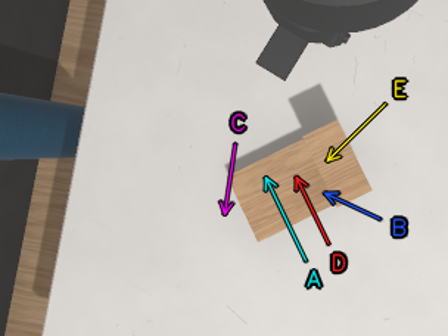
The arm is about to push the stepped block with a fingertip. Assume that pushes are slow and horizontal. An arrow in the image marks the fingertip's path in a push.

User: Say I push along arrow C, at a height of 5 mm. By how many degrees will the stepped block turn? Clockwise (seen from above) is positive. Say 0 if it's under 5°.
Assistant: -23
